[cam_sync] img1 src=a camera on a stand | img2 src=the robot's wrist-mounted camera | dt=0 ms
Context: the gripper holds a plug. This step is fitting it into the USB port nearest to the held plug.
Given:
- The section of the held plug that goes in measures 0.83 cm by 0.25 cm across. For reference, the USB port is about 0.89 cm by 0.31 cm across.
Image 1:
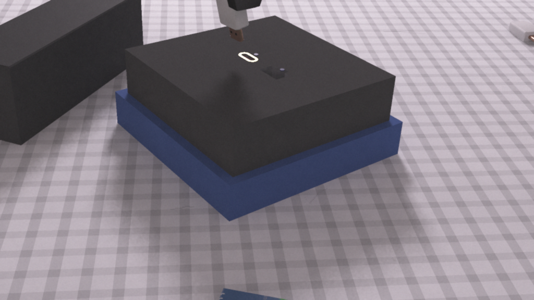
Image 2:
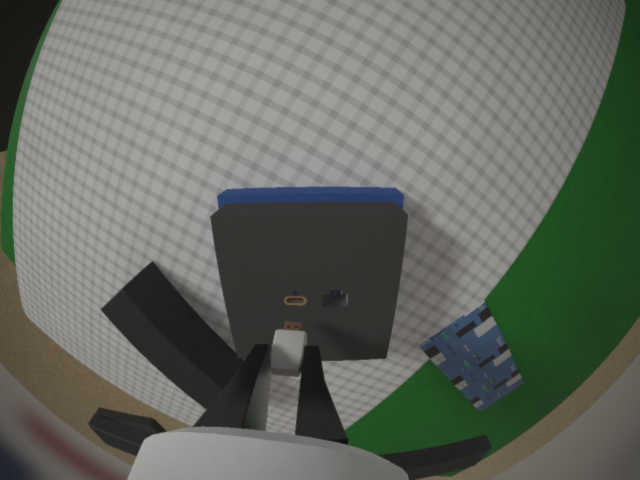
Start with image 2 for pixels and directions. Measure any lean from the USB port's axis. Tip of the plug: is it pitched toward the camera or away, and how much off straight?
Toward, 11°
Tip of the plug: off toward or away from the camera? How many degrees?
Toward, 11°
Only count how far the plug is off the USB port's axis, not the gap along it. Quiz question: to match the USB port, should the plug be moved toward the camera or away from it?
Toward it
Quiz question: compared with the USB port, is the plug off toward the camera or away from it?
Away from it
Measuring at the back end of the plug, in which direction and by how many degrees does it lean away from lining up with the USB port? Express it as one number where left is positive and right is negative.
+3°
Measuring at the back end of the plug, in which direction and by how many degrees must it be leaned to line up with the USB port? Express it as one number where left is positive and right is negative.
-3°
